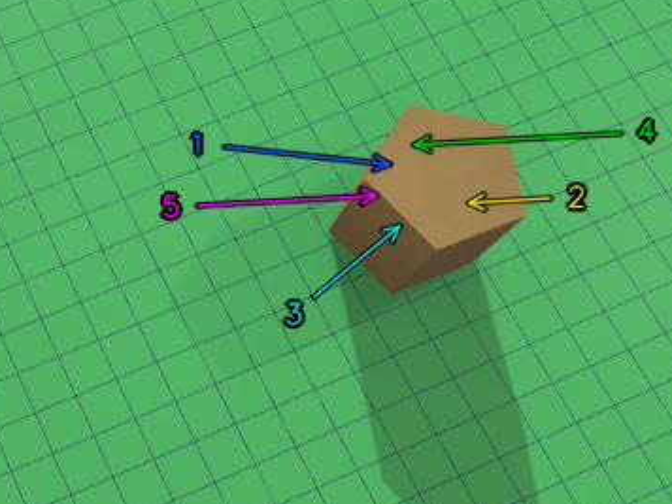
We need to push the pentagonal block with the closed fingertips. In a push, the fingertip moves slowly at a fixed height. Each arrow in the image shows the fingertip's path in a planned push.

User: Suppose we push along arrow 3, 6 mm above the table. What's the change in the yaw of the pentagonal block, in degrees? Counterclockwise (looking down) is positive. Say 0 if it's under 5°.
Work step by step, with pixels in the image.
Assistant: The push goes from (313, 297) to (399, 226).
In the image, it goes mostly right.
The center of mass is at (424, 201). Projected to the push's height, it's at (410, 216).
The push's line passes through the center of mass.
Pushing right, through the center of mass, slides it with almost no turn.
Answer: 0
